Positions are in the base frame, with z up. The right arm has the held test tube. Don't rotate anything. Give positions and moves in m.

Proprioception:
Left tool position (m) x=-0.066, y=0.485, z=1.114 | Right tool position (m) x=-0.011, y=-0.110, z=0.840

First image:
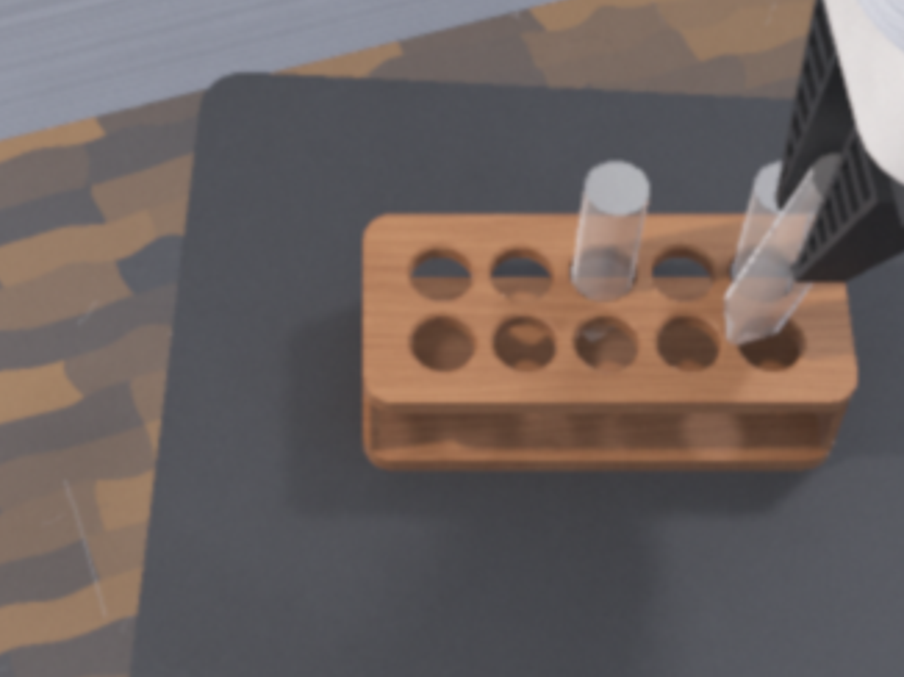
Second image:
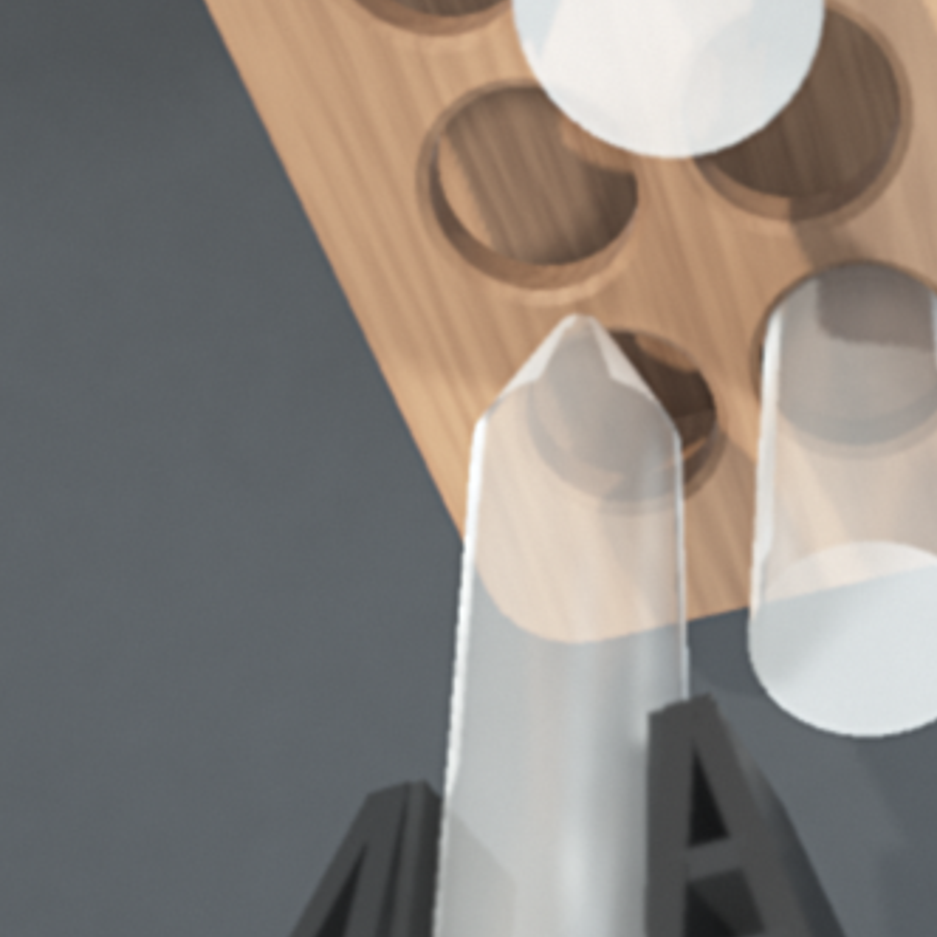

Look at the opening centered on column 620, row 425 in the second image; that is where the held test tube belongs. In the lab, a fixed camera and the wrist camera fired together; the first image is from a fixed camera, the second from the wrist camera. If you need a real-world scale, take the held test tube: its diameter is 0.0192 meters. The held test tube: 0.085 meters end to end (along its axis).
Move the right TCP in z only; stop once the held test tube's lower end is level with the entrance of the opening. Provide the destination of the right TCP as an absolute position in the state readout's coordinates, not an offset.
x=-0.011, y=-0.110, z=0.838
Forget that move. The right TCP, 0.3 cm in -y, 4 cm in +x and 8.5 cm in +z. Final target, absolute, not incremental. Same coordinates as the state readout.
x=0.029, y=-0.113, z=0.925
